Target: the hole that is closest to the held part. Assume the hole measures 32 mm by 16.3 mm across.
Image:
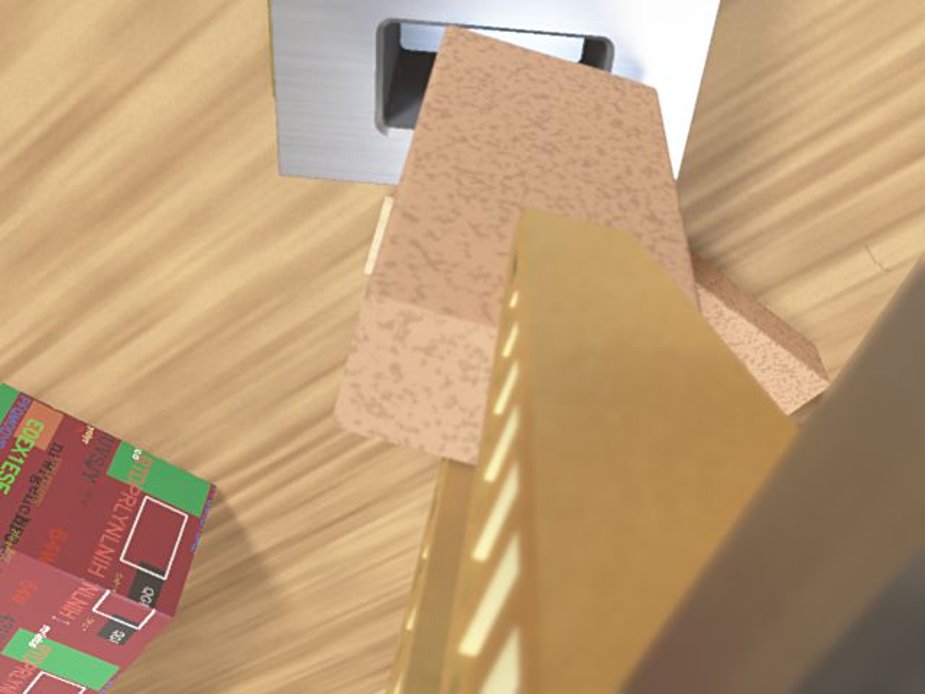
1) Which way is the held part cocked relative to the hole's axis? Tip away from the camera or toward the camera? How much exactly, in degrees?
2° away
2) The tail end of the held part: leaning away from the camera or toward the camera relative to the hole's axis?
Toward
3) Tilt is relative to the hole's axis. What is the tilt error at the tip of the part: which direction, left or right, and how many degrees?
Right, 3°
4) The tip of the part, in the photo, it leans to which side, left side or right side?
right
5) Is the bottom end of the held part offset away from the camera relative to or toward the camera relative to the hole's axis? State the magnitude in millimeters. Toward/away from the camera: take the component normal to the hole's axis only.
1.7 mm away
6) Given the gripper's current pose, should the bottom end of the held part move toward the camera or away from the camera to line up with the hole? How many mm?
1.7 mm toward
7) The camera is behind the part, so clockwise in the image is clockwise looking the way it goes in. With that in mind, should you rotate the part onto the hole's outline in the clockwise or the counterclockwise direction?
Rotate it in the counterclockwise direction.
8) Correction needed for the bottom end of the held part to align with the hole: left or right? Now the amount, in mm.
6.7 mm left
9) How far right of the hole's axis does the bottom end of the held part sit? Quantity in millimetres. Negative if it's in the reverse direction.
6.7
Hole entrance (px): [491, 88]
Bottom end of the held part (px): [537, 107]
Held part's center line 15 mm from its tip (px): [534, 153]
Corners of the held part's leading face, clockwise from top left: [446, 23], [661, 88], [620, 184], [419, 124]
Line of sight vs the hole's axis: 24°
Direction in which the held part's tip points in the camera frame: [0.09, -0.60, 0.80]
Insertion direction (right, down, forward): [0.05, -0.62, 0.78]
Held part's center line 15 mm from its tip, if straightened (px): [539, 156]
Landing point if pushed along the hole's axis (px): [536, 98]
